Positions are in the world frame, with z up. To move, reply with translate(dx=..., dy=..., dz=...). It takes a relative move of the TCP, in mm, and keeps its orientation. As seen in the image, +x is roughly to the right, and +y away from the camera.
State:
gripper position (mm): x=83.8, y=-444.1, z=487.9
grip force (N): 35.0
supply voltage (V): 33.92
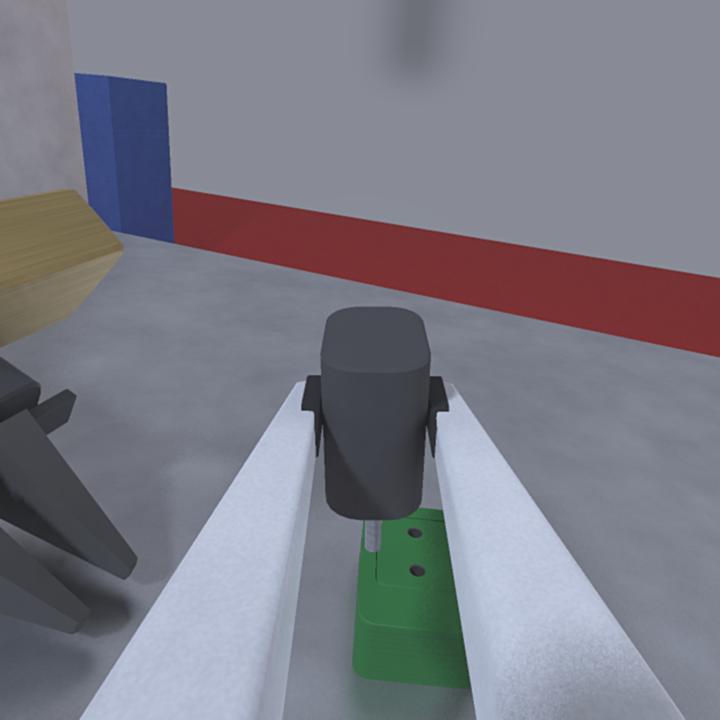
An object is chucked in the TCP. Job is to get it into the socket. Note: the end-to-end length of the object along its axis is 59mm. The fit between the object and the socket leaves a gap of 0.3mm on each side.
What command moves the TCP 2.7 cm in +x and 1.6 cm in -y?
translate(dx=27.0, dy=-16.0, dz=0.0)
